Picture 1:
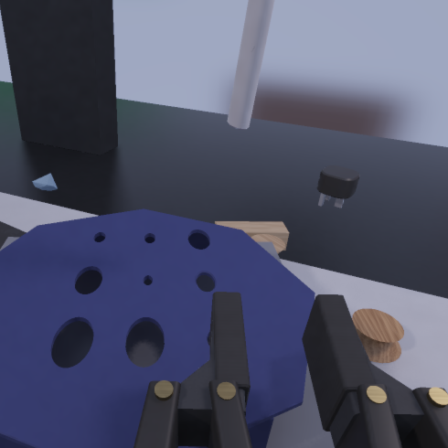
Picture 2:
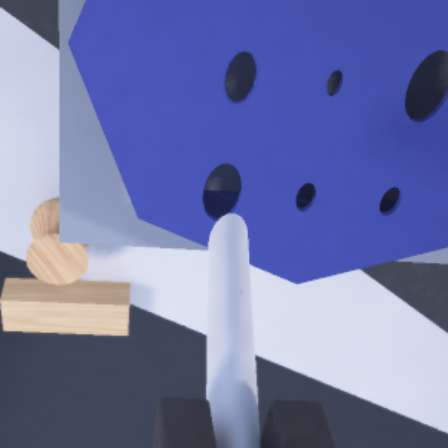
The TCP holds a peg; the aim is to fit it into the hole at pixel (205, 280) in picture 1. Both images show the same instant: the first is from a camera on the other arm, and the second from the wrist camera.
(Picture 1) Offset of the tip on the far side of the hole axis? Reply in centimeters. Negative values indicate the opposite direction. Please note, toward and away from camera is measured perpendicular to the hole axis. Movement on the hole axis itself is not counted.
1.2
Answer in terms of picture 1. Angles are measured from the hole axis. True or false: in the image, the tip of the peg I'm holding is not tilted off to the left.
False
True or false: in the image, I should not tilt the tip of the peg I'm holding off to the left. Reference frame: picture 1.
True
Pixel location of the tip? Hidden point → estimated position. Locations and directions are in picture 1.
(237, 124)
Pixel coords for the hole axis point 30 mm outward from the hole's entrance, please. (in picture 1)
(210, 230)
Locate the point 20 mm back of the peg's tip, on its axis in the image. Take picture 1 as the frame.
(247, 76)
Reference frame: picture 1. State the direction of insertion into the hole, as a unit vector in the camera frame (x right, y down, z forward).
[-0.06, 0.85, 0.53]
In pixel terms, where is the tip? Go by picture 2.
(227, 240)
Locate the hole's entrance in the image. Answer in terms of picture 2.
(240, 78)
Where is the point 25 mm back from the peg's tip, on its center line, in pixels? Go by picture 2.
(229, 303)
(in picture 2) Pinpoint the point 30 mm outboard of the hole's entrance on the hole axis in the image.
(250, 119)
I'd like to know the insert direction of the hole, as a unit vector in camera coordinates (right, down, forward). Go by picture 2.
[0.07, -0.65, 0.76]
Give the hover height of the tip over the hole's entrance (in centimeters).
7.8 cm
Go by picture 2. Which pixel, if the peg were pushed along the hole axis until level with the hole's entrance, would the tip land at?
(208, 107)
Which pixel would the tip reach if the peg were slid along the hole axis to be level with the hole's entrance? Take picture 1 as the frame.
(220, 269)
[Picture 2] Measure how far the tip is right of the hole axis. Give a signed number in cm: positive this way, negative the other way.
-1.2
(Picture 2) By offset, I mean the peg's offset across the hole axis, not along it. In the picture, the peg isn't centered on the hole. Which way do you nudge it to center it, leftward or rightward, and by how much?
Rightward, 12 mm
